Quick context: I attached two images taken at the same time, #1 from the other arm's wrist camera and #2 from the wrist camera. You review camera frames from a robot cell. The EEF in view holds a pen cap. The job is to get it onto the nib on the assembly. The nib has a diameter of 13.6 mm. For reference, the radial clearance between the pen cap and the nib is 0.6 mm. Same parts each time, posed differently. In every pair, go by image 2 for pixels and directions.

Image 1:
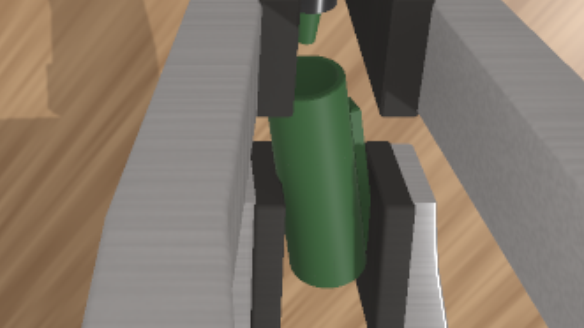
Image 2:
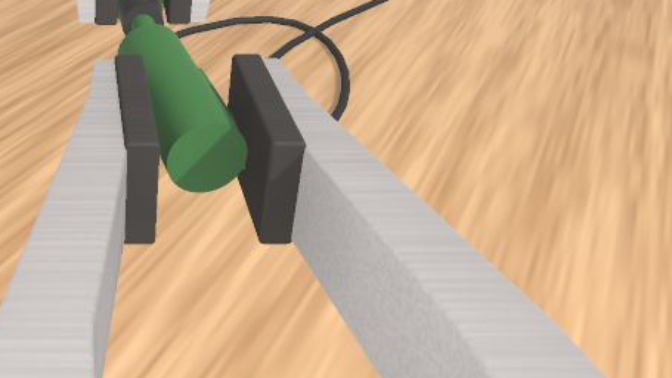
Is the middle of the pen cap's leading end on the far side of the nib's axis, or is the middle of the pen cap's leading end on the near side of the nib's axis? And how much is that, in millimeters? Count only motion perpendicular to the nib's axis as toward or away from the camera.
0.4 mm to the far side

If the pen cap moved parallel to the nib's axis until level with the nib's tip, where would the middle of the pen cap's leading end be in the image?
[146, 39]

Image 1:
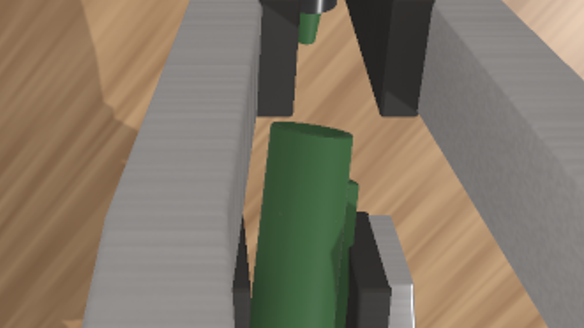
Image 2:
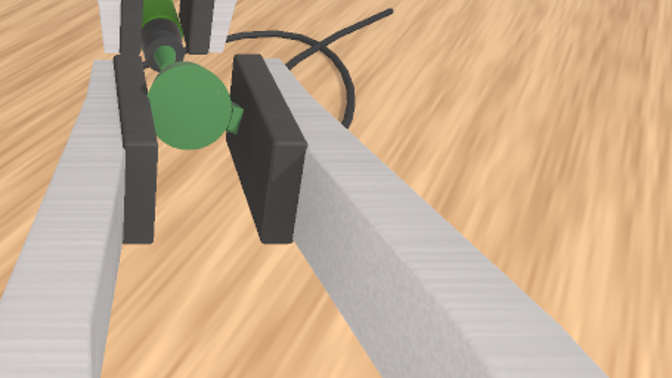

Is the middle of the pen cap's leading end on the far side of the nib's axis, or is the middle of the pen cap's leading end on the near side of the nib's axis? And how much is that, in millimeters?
2.0 mm to the near side

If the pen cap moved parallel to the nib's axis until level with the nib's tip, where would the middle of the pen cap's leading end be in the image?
[175, 61]

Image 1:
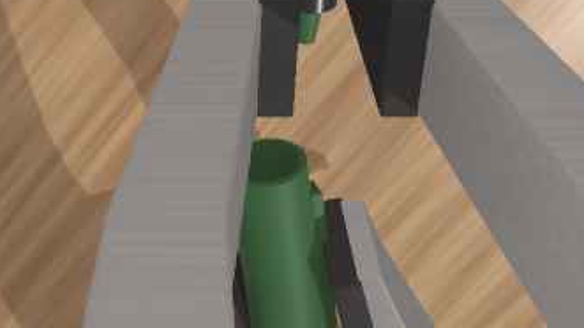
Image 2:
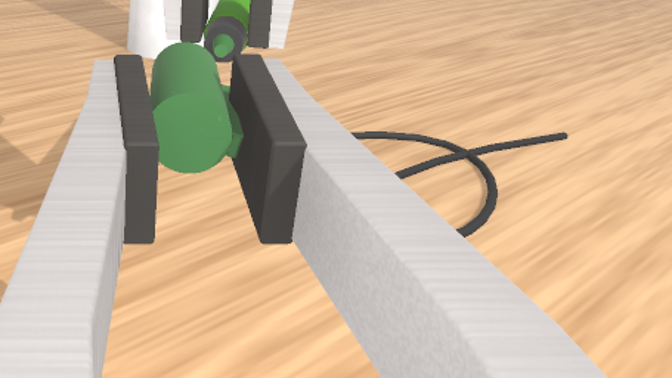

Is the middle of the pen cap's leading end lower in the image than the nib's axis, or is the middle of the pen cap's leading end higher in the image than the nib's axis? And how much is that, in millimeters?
0.2 mm higher

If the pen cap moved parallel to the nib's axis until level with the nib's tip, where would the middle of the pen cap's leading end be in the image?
[196, 48]
